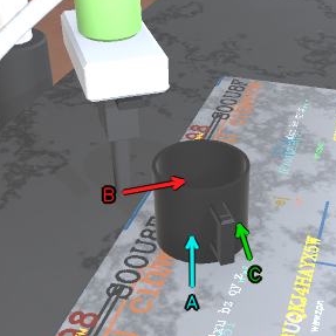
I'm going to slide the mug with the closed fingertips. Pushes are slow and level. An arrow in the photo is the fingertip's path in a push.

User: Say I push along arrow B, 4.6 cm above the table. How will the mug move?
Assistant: It slides, and turns clockwise by about 20° (seen from above).
